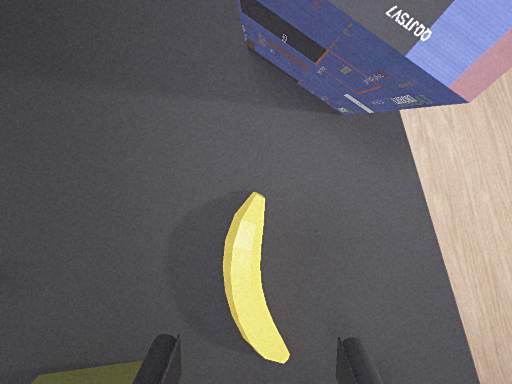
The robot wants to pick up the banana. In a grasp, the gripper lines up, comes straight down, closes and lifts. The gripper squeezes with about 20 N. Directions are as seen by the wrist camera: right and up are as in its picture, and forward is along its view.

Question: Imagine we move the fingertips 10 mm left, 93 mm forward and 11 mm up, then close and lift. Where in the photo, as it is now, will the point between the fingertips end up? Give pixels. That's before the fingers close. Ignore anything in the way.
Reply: (244, 286)

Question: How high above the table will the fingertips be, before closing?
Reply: 10 mm

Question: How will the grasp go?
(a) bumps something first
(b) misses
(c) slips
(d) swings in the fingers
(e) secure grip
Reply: e
